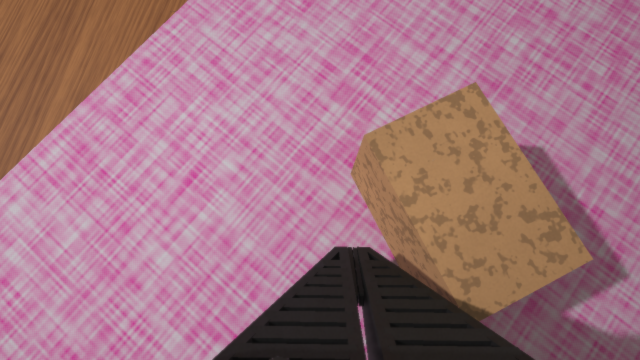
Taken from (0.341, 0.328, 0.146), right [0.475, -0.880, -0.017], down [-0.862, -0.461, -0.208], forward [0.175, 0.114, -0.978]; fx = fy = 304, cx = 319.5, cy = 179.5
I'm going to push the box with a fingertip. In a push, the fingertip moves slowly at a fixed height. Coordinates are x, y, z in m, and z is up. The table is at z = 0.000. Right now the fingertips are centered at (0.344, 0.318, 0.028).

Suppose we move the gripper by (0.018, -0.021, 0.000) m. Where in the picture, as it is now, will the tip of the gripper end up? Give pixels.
(422, 234)

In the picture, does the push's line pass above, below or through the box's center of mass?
Below it

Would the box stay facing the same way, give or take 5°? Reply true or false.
false

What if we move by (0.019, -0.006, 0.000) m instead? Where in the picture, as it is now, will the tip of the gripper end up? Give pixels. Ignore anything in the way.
(387, 214)

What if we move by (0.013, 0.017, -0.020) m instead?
(326, 207)

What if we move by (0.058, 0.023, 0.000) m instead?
(365, 99)
